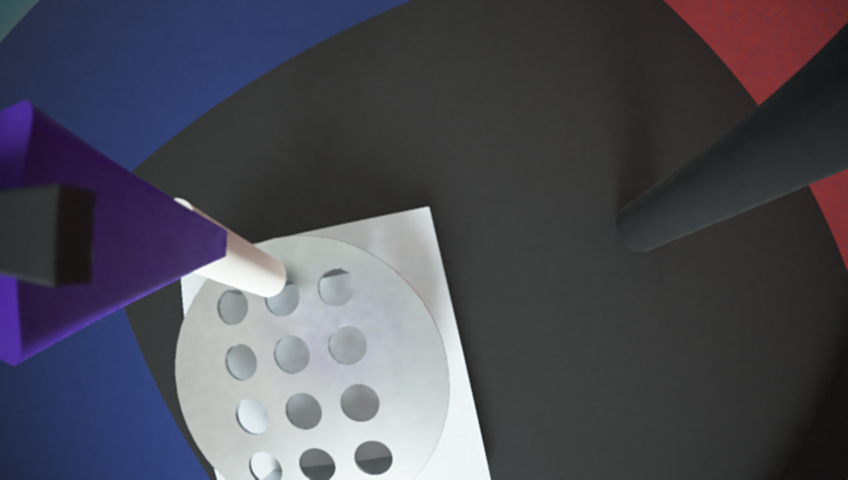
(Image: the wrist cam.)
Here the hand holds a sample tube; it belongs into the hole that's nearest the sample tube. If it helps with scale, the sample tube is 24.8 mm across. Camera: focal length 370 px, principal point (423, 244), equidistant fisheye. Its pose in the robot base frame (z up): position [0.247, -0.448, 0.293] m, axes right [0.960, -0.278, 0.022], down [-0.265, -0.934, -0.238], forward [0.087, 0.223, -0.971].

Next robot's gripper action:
Shift the sample tube 9.6 mm down in the image and 8.0 mm toward the camera. Then slide it straight in.

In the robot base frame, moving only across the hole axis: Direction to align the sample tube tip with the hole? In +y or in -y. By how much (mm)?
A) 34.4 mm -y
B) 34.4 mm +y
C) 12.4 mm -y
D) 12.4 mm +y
C

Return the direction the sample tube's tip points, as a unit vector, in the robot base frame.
[0.00, -0.01, -1.00]

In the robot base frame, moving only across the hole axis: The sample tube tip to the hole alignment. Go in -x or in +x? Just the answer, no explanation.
+x

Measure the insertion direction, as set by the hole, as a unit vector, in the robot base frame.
[0.00, 0.00, -1.00]
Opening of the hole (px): (281, 297)
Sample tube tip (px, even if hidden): (269, 277)
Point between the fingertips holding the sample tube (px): (189, 241)
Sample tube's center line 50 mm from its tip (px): (233, 261)
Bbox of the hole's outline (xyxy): [264, 278, 299, 316]
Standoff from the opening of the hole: 12.7 mm
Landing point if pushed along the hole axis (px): (276, 280)
